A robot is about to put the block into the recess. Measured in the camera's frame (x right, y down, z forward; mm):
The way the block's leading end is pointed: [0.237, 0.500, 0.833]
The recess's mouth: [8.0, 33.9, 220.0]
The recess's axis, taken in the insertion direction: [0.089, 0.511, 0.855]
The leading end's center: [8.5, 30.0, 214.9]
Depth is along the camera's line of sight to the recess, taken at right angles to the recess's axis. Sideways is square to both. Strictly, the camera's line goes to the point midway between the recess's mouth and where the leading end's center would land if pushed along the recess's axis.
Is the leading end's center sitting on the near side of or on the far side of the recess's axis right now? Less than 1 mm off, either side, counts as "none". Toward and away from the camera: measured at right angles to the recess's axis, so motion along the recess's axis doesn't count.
none

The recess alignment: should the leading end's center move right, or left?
left

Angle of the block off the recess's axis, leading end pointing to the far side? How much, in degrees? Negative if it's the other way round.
-1

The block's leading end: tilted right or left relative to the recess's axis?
right
